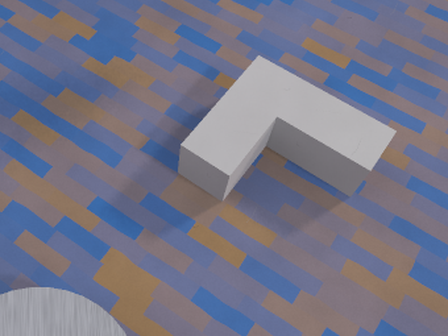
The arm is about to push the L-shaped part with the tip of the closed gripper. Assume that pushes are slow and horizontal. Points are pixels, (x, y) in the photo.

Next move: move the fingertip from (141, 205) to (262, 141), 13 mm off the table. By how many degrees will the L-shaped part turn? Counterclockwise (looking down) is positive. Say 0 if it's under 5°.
0
